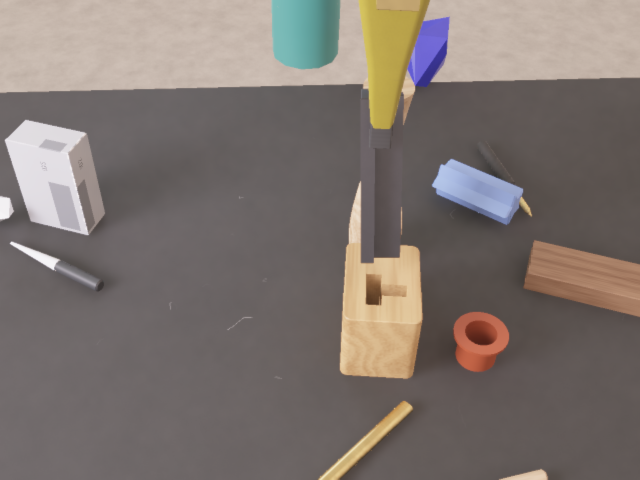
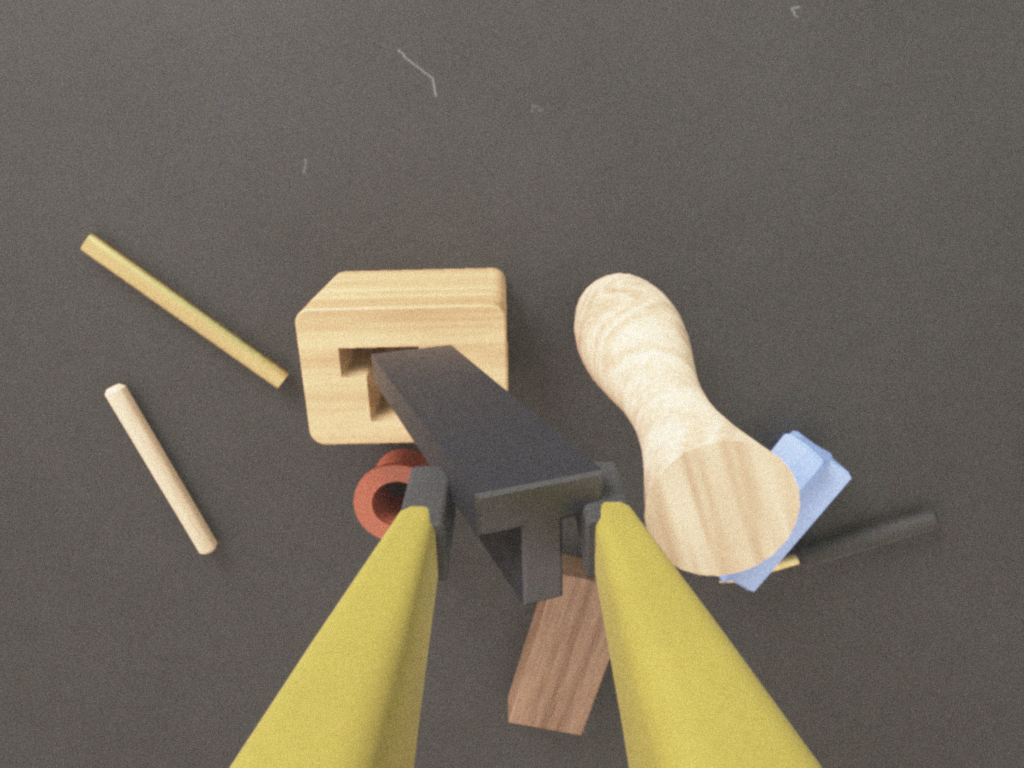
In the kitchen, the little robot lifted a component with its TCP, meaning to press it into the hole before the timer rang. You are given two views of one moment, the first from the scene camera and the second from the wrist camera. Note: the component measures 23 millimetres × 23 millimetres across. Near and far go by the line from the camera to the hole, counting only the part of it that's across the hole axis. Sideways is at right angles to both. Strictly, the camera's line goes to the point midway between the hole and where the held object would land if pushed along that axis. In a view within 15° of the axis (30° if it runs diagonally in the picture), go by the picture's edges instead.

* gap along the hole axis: 16.0 mm
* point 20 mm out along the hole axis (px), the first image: (389, 266)
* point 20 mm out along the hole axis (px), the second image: (370, 410)
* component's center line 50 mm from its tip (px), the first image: (381, 175)
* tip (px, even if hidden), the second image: (414, 387)
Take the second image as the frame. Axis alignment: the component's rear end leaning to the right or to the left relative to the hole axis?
right
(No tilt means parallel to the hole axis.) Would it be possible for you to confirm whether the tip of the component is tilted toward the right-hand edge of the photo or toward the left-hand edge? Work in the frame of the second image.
It is tilted toward the left-hand edge.
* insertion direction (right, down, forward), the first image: [-0.02, 0.72, 0.69]
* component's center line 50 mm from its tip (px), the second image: (464, 448)
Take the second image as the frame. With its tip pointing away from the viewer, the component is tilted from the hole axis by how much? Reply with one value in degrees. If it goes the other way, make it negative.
12
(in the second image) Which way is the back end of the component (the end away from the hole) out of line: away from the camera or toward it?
Toward it
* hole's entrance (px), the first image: (386, 290)
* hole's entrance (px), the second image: (381, 385)
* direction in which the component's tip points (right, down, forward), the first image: [0.02, 0.92, 0.40]
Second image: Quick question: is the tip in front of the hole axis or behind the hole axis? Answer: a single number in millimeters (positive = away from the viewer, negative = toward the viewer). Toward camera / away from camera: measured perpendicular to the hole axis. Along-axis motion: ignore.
-9.7
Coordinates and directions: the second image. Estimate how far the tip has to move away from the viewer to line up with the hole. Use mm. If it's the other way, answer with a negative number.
9.7
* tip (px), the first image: (380, 255)
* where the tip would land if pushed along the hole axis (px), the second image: (420, 368)
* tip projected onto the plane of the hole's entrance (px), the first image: (378, 274)
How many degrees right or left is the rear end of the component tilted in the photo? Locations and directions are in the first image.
5° left.
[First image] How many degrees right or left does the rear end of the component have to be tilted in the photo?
5° right.
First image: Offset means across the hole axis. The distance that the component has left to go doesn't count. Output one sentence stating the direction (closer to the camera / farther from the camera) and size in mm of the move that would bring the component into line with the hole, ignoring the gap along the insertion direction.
Move it 11.8 mm closer to the camera.
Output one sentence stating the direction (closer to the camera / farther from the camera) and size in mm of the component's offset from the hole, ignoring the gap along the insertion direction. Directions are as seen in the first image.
The component is 11.8 mm farther from the camera.
